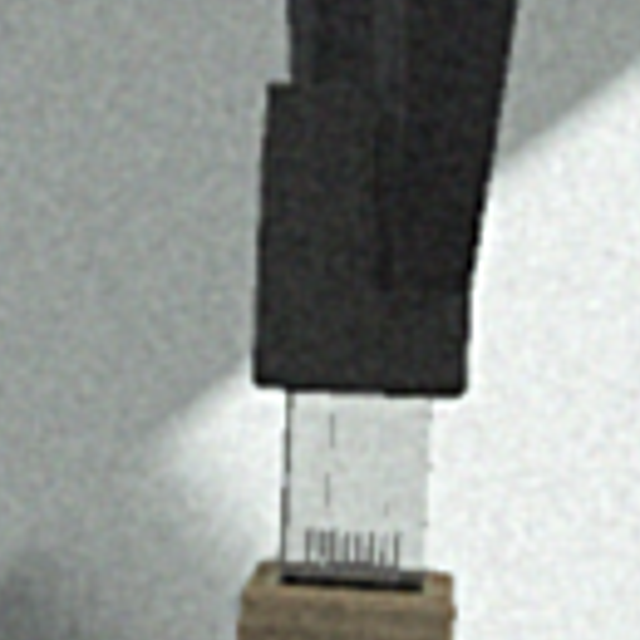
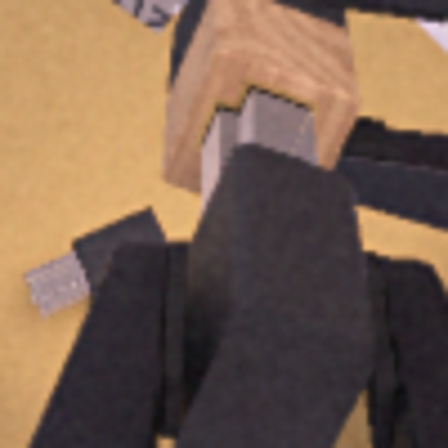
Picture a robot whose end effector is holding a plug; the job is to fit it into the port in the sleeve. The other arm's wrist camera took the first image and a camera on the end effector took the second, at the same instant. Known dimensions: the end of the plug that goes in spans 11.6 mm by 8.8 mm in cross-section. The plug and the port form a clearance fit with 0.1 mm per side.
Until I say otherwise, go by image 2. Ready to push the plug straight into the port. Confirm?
Yes. It's lined up and straight, so slide it straight in.
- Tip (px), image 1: (352, 573)
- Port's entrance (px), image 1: (351, 581)
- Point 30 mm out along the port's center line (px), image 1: (367, 213)
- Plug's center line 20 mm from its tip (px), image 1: (363, 328)
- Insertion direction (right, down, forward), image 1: [-0.04, 1.00, 0.06]
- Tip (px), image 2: (260, 145)
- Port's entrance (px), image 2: (259, 142)
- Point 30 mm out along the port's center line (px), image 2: (266, 327)
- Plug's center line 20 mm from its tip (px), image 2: (265, 261)
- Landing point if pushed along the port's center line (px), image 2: (260, 142)
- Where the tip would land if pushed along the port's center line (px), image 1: (352, 581)
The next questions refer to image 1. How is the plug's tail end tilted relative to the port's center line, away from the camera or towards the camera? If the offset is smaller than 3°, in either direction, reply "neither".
neither
